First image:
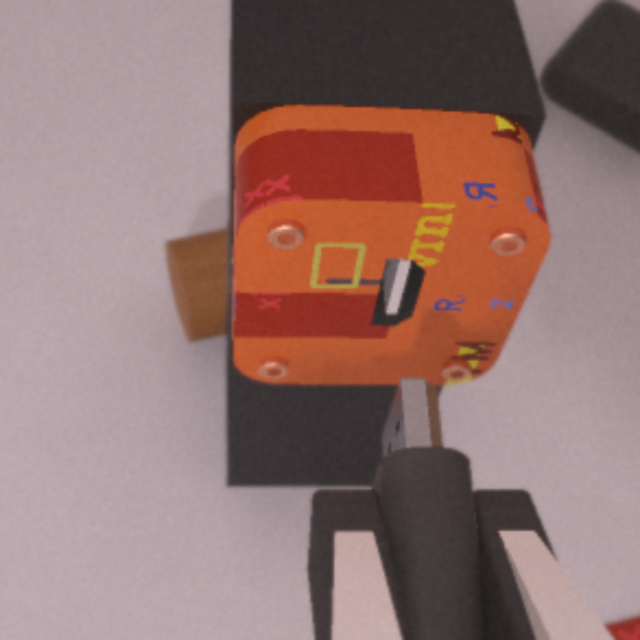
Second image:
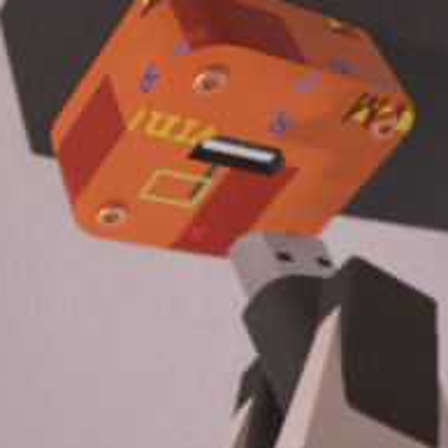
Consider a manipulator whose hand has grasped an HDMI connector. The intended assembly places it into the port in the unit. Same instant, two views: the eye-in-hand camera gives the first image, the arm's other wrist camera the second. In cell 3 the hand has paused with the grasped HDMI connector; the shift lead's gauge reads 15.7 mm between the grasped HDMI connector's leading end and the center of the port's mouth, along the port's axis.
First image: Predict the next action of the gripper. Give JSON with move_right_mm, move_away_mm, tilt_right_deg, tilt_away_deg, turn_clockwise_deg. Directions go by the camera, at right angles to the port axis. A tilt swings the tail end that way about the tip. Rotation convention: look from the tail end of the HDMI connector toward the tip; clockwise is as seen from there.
{"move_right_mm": 0.0, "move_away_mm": 0.2, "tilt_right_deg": 0, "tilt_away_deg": 0, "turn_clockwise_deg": 0}
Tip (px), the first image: x=409, y=406
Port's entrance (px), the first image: x=398, y=294
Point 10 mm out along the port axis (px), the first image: x=405, y=364
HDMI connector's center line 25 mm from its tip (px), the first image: x=426, y=617
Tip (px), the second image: x=281, y=245
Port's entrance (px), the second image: x=241, y=155
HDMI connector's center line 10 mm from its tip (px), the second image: x=312, y=308
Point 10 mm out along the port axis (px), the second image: x=266, y=211
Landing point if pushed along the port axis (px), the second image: x=239, y=154
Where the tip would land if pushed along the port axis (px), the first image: x=398, y=293

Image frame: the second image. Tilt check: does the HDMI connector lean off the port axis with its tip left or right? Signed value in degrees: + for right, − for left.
0
